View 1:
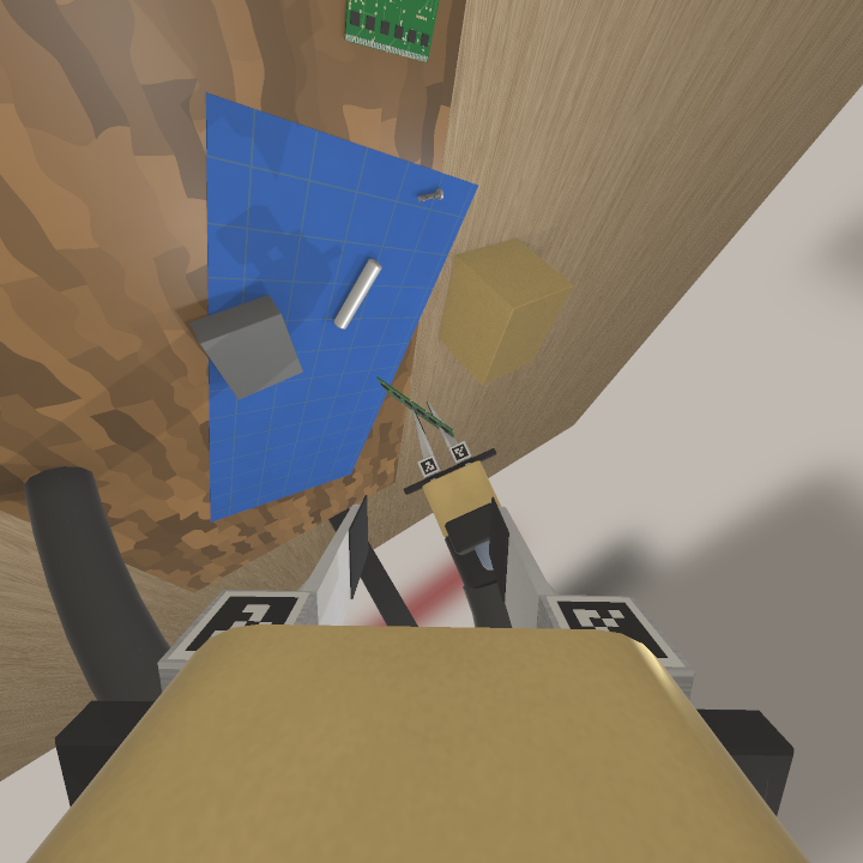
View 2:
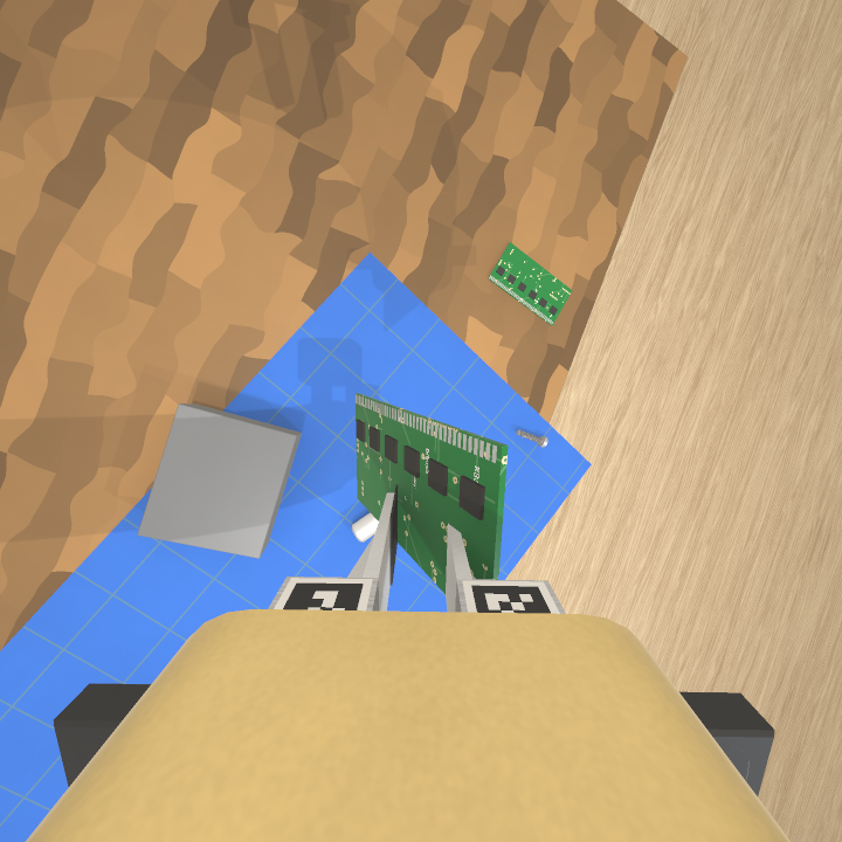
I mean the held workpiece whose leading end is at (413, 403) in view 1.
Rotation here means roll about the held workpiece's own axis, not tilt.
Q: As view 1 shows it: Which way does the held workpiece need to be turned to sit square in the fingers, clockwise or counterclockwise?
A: clockwise
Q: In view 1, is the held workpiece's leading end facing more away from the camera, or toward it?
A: toward
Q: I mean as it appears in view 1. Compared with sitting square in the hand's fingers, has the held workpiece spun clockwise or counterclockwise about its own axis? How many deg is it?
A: counterclockwise, 30°
